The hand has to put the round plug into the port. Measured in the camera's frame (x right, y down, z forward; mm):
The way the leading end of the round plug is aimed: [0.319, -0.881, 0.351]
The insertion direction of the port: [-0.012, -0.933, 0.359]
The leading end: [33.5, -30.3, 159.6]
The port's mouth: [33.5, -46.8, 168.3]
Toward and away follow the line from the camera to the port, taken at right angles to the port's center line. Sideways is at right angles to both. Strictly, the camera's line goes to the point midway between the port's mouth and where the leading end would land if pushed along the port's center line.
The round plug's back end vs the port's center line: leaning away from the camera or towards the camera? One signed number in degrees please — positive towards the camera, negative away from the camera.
6

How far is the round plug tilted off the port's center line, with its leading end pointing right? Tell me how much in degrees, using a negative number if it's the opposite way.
19

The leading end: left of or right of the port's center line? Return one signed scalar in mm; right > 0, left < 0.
0.3

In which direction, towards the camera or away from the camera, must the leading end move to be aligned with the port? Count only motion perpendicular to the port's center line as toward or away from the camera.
Away
